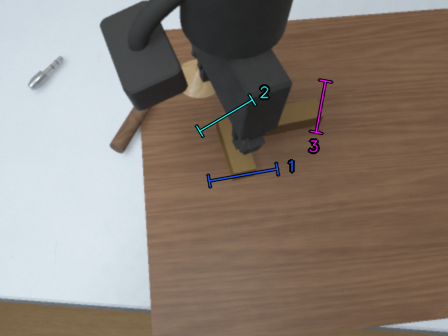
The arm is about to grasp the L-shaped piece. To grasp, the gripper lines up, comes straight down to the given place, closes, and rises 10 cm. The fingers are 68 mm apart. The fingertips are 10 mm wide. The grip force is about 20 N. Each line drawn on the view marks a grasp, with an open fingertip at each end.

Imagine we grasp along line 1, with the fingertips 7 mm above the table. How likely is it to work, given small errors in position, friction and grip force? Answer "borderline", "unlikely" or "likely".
likely
